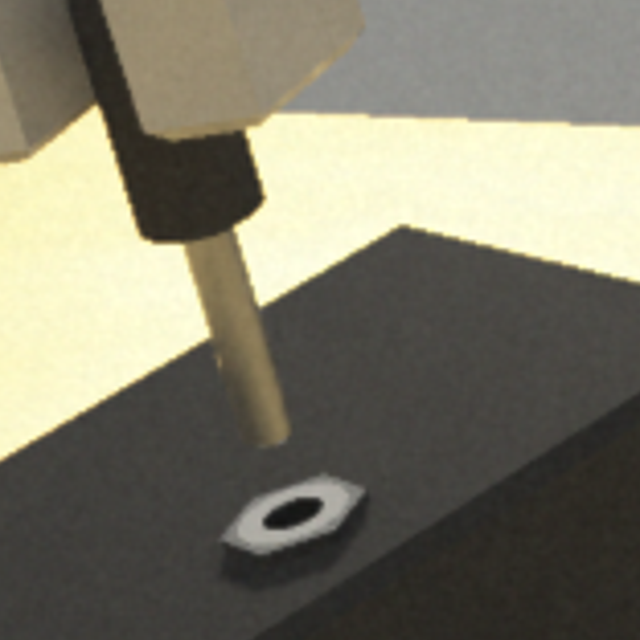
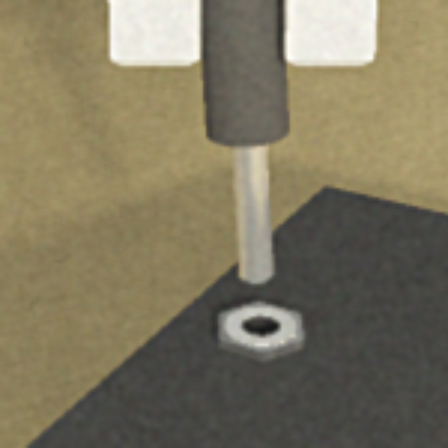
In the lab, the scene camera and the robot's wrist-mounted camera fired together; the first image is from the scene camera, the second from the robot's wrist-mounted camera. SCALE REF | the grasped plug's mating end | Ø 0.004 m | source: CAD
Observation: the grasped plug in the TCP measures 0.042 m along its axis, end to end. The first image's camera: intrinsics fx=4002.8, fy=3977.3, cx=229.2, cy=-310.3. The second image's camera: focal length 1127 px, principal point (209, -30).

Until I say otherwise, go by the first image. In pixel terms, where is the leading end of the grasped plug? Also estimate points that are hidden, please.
(270, 439)
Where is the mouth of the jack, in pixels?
(293, 514)
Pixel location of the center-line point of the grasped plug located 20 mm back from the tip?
(193, 188)
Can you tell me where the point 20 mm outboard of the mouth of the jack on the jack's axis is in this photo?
(201, 267)
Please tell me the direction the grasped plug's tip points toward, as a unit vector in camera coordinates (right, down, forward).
[0.27, 0.93, 0.25]
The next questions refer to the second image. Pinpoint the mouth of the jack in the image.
(260, 326)
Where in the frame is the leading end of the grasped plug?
(256, 277)
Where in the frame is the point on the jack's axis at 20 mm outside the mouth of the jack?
(262, 166)
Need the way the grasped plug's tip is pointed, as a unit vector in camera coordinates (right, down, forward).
[0.06, 0.97, 0.23]
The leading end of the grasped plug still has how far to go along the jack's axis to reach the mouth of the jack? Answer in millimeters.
6.2 mm
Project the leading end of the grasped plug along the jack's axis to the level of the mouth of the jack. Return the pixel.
(255, 325)
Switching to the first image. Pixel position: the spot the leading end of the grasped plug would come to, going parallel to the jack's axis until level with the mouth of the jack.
(298, 514)
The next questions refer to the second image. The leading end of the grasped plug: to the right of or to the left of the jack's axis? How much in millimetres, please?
Left, 0.6 mm
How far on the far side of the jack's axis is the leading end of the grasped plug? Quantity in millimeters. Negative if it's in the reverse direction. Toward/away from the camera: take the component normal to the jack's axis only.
0.2
